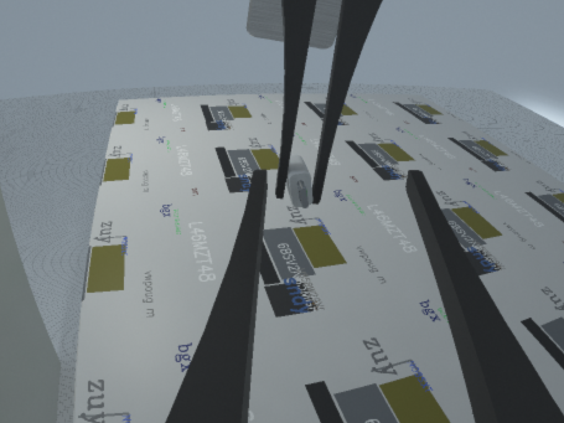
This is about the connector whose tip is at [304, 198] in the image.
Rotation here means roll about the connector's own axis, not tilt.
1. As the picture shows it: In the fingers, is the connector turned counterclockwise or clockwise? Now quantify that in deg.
counterclockwise, 18°
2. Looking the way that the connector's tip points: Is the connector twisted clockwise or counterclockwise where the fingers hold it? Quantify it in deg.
clockwise, 18°
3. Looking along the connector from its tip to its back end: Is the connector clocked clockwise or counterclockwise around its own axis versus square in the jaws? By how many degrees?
counterclockwise, 18°
